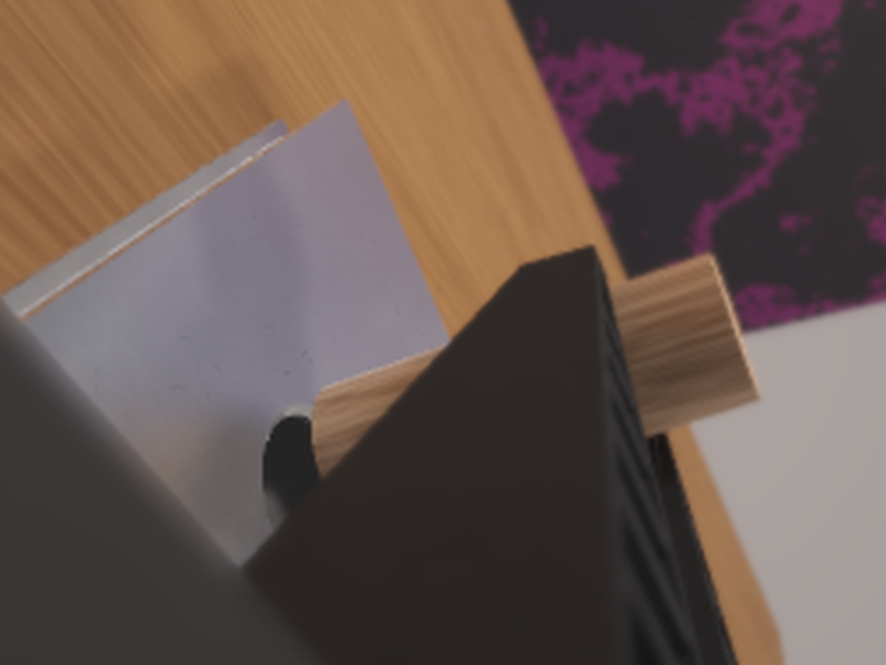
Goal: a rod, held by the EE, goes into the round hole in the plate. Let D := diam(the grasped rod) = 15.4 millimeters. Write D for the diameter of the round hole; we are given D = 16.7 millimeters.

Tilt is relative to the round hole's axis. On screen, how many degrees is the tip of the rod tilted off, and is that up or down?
5°, down

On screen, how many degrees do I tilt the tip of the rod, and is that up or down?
5°, up

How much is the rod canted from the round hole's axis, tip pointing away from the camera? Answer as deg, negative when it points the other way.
-2

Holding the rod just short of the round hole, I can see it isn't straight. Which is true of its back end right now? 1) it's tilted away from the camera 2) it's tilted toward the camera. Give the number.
1

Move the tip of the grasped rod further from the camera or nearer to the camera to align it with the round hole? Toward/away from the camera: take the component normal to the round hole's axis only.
further

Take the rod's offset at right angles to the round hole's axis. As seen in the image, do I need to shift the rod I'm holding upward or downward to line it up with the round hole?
downward

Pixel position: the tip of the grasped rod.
(351, 454)

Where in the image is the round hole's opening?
(314, 487)

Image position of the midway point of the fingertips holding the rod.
(595, 343)

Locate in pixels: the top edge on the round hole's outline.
(300, 413)

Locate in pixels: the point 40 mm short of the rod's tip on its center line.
(709, 334)

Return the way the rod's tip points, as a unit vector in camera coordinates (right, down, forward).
[-0.93, 0.33, 0.17]

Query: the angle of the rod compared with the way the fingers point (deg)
93 degrees

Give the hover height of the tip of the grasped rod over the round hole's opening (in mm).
6.8 mm

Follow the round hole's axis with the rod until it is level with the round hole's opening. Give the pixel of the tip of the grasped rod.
(295, 466)
